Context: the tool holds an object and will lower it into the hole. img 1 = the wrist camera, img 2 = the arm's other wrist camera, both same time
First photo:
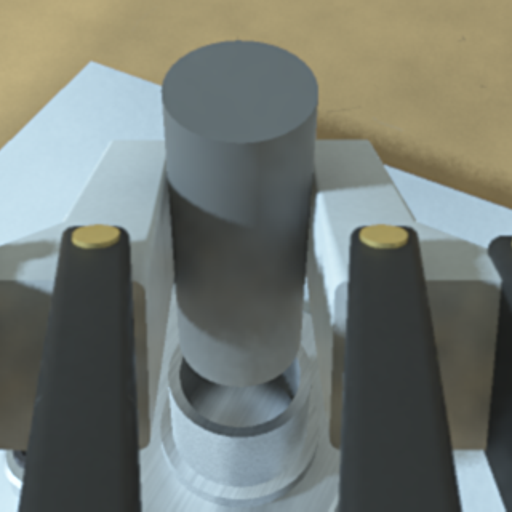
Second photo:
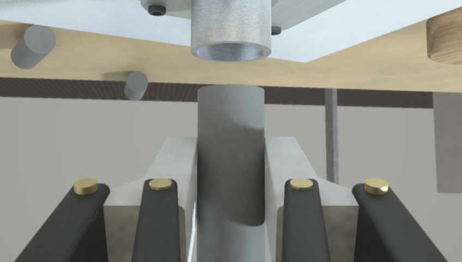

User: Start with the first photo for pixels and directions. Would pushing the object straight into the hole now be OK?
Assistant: Yes. It's lined up and straight, so guide it straight in.
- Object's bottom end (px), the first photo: (239, 333)
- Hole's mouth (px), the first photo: (239, 372)
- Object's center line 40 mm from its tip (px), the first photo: (239, 137)
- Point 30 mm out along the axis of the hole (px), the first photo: (239, 247)
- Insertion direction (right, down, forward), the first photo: [0.00, 0.73, 0.68]
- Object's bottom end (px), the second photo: (231, 90)
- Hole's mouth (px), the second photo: (231, 52)
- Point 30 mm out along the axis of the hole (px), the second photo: (231, 160)
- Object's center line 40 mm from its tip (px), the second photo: (231, 239)
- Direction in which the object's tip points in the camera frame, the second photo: [0.00, -0.99, 0.11]
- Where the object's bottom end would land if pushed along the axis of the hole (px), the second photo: (231, 52)
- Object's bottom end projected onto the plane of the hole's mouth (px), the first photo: (239, 374)
